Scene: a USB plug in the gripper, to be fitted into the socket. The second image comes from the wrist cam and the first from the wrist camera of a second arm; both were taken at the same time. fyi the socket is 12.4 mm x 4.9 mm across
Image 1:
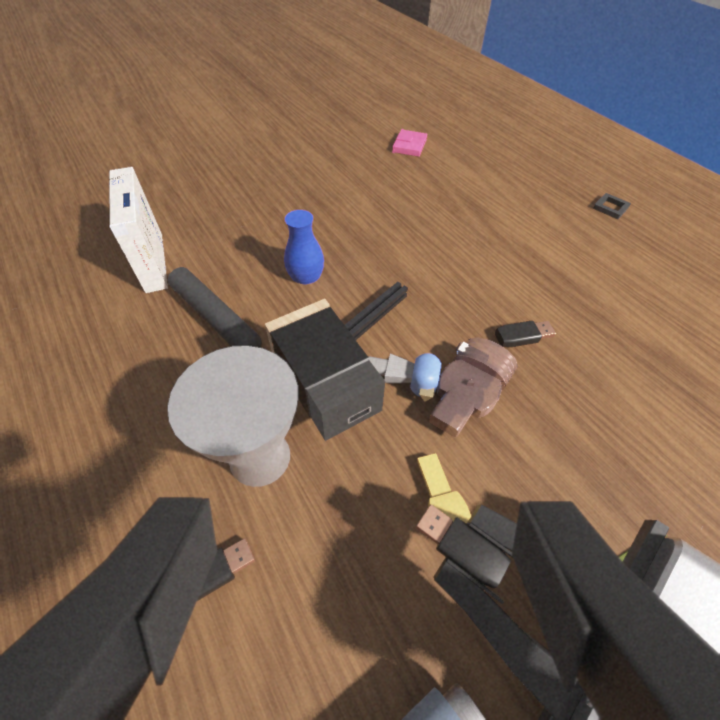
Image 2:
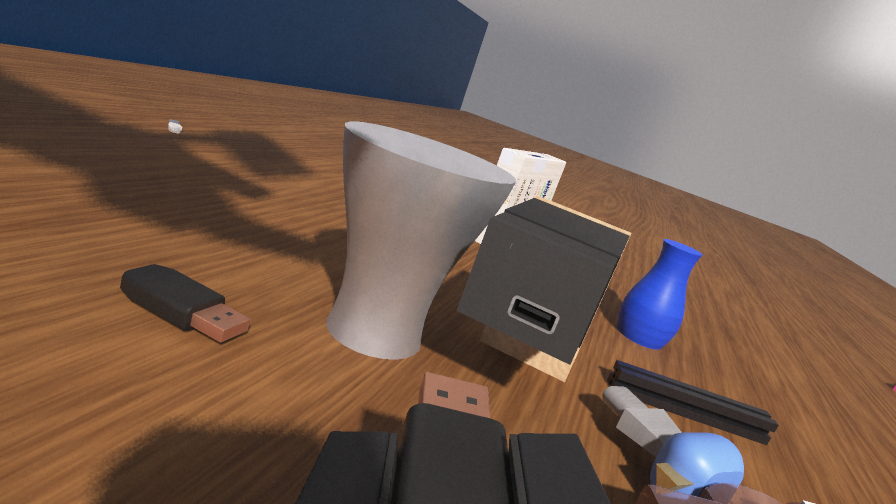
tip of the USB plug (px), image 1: (423, 515)
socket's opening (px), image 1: (359, 415)
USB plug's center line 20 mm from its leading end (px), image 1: (461, 544)
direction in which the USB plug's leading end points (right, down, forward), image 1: [-0.80, -0.52, 0.29]
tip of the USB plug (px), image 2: (453, 388)
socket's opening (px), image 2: (533, 314)
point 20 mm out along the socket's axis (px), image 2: (515, 336)
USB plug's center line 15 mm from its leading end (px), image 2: (453, 443)
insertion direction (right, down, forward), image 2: [0.36, -0.17, 0.92]
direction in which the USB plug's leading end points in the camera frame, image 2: [0.01, -0.37, 0.93]
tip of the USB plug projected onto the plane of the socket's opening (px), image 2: (528, 304)
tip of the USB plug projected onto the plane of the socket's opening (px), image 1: (355, 415)

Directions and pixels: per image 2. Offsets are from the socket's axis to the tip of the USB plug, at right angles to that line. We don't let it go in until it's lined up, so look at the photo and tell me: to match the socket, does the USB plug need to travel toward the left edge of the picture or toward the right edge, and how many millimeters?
Toward the right edge, 1.5 mm

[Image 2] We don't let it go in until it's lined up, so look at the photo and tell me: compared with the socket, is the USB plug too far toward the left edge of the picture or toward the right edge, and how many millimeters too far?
Toward the left edge, 1.5 mm

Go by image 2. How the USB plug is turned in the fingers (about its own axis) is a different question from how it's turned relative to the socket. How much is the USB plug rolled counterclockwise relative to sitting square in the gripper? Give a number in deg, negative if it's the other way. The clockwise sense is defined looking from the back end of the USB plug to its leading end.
-16

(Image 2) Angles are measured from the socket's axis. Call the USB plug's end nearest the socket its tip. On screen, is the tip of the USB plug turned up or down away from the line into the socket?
up

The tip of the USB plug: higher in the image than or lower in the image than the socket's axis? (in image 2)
higher

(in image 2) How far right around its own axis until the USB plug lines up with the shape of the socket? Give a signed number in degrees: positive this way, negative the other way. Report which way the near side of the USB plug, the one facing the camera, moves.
2

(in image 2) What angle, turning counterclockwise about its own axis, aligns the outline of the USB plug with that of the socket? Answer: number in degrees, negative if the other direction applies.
-2

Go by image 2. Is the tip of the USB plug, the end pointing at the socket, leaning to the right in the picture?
No

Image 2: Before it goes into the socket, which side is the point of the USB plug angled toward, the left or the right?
It's angled toward the left.

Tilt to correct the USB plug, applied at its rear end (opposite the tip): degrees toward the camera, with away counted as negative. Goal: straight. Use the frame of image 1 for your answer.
10°
